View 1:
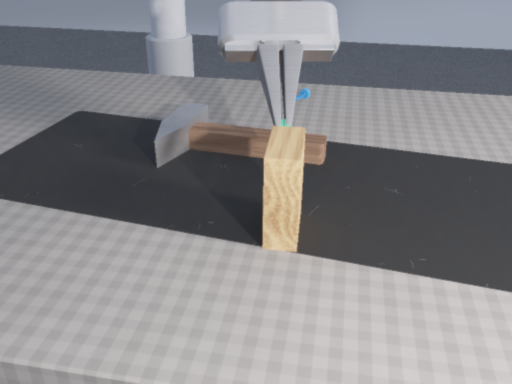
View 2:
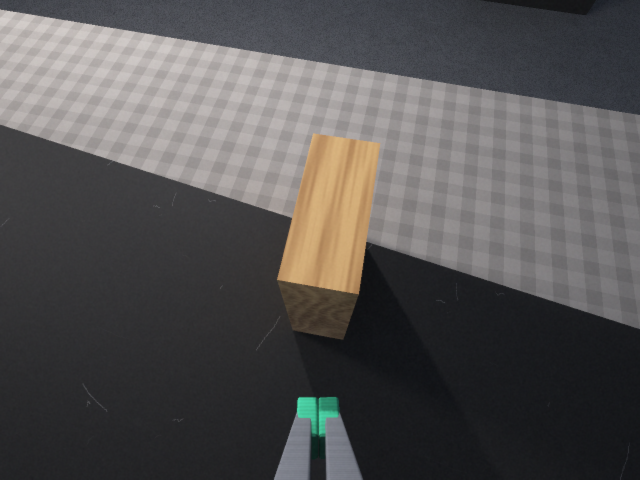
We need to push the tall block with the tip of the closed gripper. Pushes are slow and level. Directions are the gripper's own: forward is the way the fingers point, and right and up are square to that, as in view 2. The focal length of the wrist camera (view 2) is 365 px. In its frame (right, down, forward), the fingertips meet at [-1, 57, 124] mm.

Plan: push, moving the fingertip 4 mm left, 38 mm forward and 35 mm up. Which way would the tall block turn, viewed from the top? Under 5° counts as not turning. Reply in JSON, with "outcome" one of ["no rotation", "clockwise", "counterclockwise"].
{"outcome": "clockwise"}
